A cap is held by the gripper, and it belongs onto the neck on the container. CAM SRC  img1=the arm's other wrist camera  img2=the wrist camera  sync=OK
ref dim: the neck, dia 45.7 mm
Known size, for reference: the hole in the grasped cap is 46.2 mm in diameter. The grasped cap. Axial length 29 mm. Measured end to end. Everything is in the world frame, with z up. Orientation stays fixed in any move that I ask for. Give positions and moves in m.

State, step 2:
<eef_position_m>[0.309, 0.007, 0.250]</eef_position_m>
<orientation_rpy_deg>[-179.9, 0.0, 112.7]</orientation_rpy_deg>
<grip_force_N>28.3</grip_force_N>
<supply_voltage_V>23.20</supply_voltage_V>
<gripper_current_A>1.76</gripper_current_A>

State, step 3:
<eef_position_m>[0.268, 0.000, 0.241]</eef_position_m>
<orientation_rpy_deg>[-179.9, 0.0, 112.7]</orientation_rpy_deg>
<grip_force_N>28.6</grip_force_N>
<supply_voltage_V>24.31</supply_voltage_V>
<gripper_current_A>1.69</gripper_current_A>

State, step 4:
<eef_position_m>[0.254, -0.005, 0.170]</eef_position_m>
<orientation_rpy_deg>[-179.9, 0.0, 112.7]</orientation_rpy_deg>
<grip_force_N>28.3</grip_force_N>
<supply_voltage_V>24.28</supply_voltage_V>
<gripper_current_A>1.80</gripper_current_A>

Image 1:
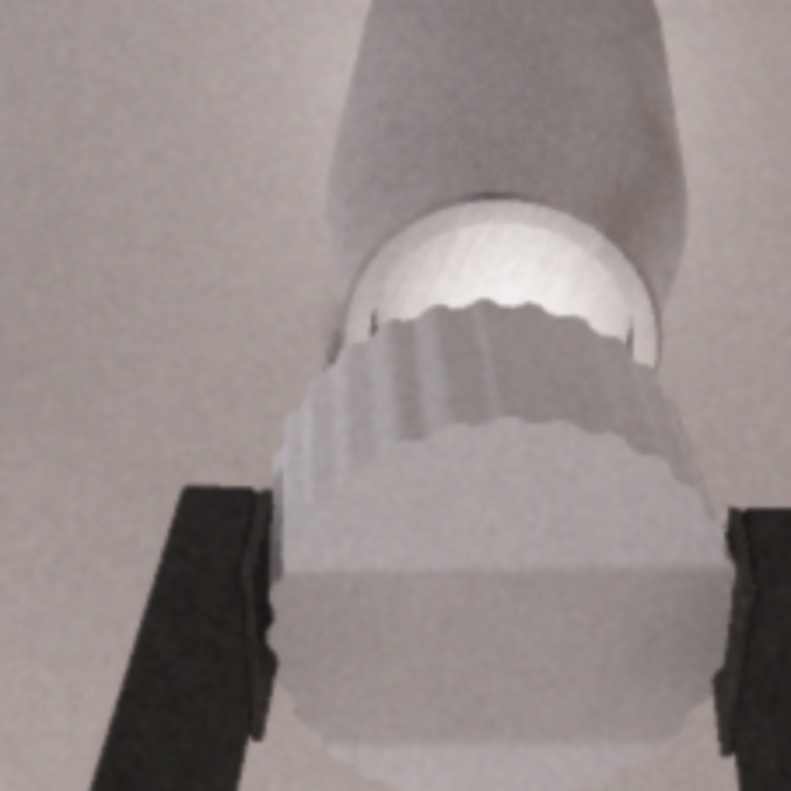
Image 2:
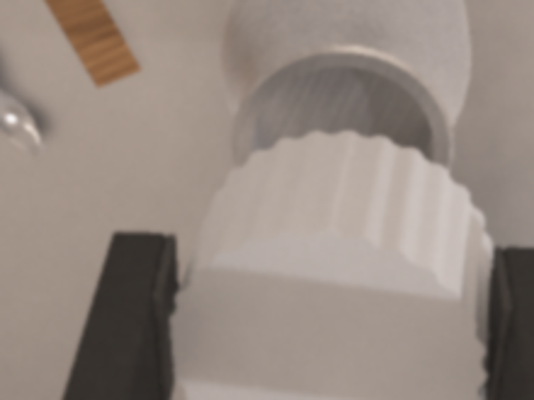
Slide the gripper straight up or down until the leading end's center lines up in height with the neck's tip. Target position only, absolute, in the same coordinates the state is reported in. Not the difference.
[0.254, -0.005, 0.132]
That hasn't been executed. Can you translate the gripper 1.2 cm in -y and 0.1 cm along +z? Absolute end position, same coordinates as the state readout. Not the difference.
[0.254, -0.017, 0.171]
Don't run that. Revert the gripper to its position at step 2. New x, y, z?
[0.309, 0.007, 0.250]
